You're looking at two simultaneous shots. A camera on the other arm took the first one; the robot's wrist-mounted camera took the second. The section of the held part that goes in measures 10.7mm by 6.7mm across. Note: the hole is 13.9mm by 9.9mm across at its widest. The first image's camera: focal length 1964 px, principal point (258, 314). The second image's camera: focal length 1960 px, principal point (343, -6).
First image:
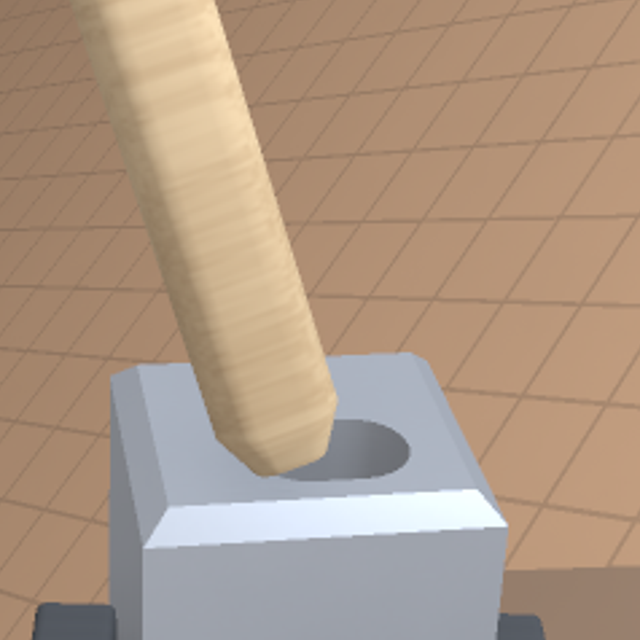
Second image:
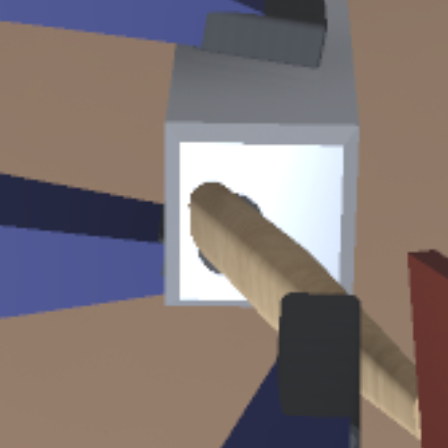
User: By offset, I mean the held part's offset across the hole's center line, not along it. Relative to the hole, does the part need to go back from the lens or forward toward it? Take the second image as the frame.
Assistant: Back from the lens, 3.9 mm.
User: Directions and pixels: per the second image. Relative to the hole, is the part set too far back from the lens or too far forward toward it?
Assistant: Too far forward toward the lens, 3.9 mm.
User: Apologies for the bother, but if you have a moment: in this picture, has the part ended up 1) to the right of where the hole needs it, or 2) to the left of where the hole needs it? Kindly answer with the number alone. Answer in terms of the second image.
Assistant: 2
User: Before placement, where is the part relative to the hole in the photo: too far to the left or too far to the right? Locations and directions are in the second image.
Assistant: It's too far to the left.
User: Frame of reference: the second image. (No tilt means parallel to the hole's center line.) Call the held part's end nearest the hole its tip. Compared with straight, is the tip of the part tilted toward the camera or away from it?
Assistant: The tip is tilted 18° away from the camera.
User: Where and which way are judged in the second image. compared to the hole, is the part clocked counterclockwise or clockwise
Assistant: counterclockwise
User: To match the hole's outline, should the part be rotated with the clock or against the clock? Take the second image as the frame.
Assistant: with
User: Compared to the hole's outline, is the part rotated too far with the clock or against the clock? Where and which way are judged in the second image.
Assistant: against
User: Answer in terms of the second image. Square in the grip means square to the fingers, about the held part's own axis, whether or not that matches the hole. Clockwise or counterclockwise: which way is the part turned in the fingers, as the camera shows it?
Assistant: counterclockwise
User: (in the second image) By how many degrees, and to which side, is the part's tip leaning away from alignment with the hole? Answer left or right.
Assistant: 10 degrees, left
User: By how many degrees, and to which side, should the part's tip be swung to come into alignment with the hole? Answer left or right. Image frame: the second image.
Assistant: 10 degrees, right
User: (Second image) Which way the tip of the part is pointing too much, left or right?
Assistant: It points too much to the left.
